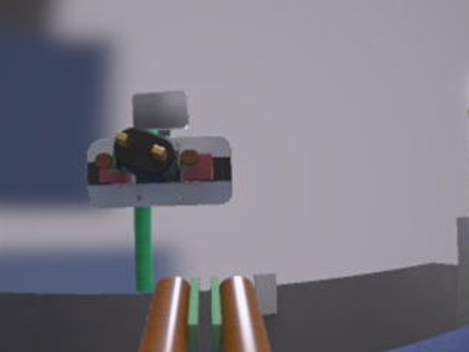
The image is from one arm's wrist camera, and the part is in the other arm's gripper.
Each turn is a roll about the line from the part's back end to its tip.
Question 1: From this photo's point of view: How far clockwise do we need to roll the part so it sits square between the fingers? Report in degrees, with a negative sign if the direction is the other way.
-23

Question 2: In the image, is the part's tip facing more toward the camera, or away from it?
toward

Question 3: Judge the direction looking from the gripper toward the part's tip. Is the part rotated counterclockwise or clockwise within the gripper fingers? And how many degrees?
counterclockwise, 23°

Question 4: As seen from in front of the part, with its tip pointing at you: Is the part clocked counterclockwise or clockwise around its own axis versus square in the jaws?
clockwise
